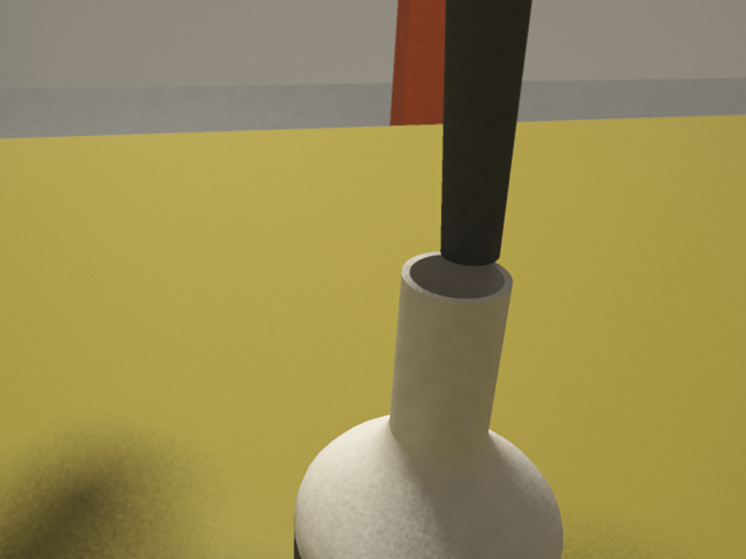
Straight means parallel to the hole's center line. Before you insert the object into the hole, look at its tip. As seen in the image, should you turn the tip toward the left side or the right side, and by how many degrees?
The left side, 3 degrees
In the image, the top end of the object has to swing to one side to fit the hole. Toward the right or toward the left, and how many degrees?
Toward the right, 3°
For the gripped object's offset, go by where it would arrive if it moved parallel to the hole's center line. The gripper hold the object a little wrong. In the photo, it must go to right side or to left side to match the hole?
Left side
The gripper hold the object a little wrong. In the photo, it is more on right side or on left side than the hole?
Right side
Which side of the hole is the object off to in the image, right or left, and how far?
Right, 1.9 mm
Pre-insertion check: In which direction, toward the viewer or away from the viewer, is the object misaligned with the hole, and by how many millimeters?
Away from the viewer, 9.2 mm
